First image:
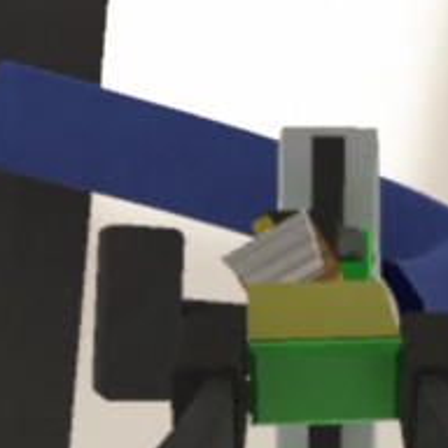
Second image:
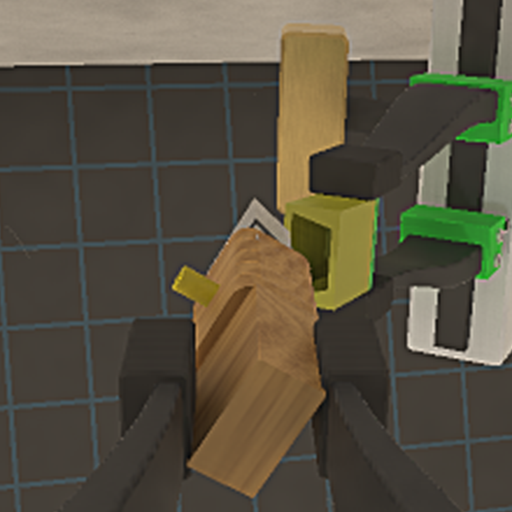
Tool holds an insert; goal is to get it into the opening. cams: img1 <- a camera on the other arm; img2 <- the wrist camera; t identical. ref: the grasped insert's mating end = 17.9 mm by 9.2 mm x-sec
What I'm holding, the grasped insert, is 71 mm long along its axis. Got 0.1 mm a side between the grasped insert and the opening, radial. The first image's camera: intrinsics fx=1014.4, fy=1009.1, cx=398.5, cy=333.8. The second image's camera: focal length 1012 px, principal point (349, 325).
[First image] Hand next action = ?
Tilt the insert's rear end 4° to the left and 29° nearer to the camera, pivoting on its leading end. Turn it 30° anticlockwise, as seen from its rear end. Shift the insert 5.3 mm to the right and 3.3 mm further from the camera. Then push it straight in.
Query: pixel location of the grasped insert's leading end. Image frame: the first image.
(274, 254)
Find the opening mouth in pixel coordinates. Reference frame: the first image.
(314, 318)
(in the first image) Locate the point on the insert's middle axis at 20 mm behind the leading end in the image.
(285, 267)
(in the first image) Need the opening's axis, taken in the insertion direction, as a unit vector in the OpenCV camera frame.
[0.14, 0.42, -0.89]
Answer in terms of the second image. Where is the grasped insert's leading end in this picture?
(250, 246)
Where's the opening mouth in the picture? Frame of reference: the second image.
(309, 256)
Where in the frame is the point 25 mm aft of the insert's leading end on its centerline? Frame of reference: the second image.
(252, 296)
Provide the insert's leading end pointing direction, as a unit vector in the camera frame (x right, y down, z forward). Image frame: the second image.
[-0.10, -0.41, 0.91]
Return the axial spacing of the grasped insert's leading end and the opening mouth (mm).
22.6
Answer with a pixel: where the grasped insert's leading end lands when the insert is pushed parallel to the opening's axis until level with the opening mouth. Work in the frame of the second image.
(299, 229)
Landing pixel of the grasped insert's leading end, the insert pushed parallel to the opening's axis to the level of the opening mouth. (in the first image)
(279, 304)
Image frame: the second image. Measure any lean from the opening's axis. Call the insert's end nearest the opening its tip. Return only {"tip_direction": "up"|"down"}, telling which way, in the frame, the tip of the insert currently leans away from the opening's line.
{"tip_direction": "up"}
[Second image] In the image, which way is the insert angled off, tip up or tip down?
Tip up
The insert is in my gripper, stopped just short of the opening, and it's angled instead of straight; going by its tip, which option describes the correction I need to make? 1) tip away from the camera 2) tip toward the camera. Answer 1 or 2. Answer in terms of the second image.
2
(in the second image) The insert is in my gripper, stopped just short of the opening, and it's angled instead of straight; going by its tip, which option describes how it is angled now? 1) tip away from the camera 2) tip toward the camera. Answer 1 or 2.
1
